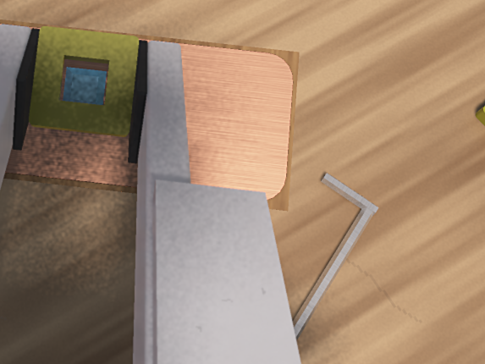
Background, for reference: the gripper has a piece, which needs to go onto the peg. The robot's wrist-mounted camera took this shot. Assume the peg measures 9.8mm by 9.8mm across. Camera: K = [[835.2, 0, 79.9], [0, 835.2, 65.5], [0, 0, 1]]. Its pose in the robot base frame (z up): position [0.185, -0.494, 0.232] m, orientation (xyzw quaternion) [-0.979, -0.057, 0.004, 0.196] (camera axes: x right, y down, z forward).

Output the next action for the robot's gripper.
It's lined up and straight, so guide it straight on.

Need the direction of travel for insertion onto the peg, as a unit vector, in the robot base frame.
[0.00, 0.22, -0.97]

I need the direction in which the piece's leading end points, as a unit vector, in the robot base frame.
[0.00, 0.23, -0.97]

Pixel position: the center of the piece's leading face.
(84, 83)

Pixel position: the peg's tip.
(84, 87)

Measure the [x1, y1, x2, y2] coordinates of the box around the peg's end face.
[70, 73, 98, 102]

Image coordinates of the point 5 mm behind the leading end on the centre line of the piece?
(84, 80)

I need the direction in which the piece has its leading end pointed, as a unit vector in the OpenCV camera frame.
[0.01, 0.16, 0.99]

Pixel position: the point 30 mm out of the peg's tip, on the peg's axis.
(83, 66)
